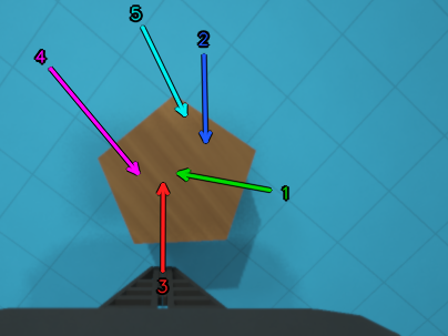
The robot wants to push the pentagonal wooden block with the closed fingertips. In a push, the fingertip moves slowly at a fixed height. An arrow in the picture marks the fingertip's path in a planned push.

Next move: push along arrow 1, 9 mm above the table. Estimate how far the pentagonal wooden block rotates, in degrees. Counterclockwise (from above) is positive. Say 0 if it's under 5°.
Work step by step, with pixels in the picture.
The push goes from (269, 190) to (178, 173).
In the picture, it goes mostly left.
The center of mass is at (176, 173).
The push's line passes through the center of mass.
Pushing left, through the center of mass, slides it with almost no turn.
Answer: 0
